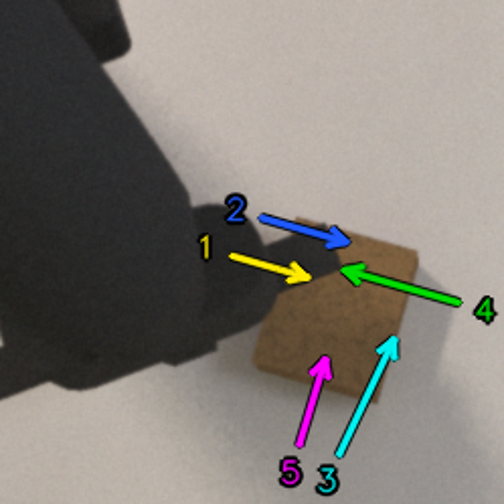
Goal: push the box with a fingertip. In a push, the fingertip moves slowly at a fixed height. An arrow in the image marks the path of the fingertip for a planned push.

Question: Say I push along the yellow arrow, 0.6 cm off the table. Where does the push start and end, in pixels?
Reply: From [232, 255] to [306, 277]

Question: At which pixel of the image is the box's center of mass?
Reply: [337, 311]

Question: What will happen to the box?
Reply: It slides, and turns clockwise by about 15° (seen from above).
